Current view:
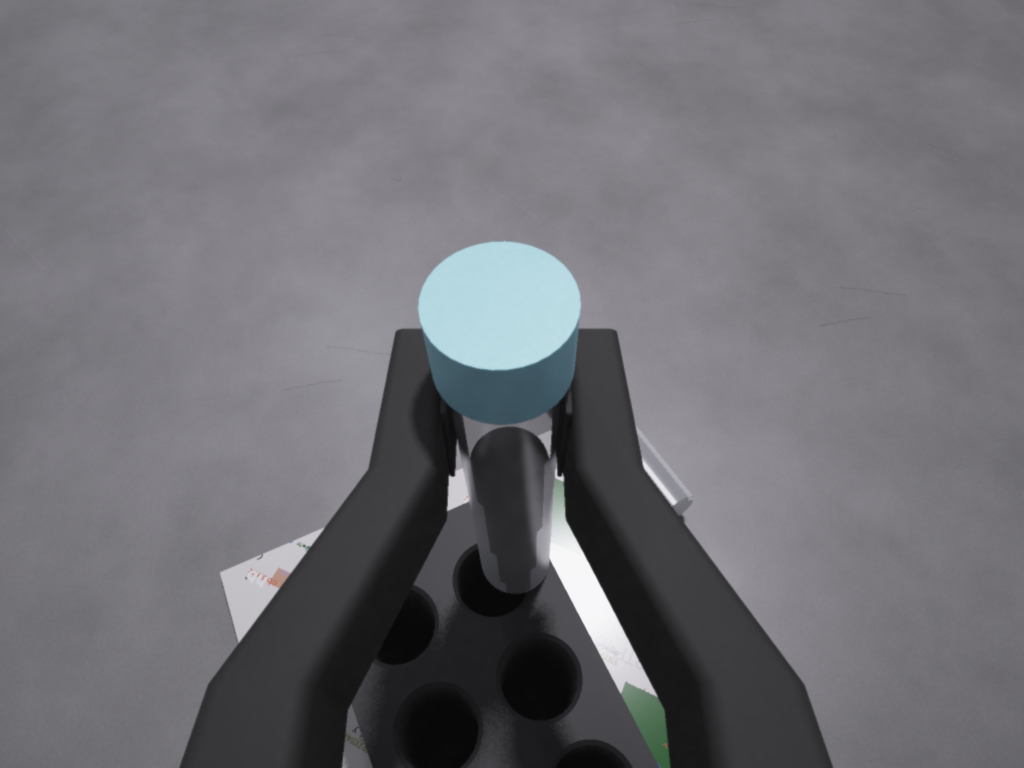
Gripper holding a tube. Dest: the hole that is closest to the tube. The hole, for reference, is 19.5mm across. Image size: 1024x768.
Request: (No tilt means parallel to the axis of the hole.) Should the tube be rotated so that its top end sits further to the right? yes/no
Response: yes

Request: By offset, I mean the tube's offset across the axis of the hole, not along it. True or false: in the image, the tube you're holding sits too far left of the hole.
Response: False

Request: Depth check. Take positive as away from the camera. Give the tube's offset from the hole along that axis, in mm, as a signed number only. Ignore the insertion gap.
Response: +4.9
